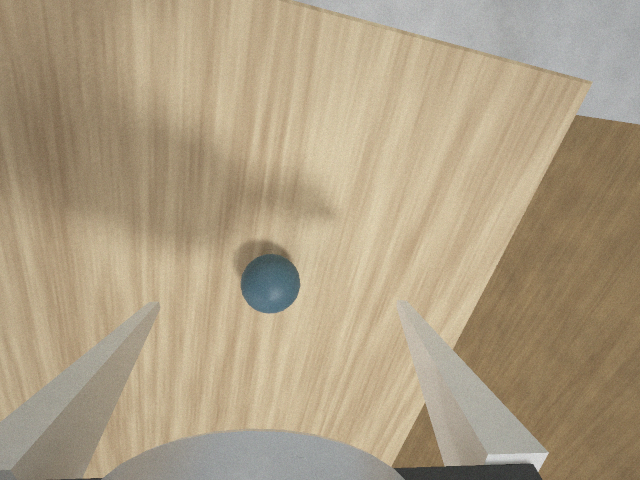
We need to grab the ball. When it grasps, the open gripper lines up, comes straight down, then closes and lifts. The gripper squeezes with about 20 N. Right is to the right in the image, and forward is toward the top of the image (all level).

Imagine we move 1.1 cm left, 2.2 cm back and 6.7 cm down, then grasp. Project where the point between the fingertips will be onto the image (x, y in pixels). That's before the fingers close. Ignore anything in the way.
[272, 268]

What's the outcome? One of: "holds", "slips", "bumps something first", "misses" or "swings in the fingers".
holds
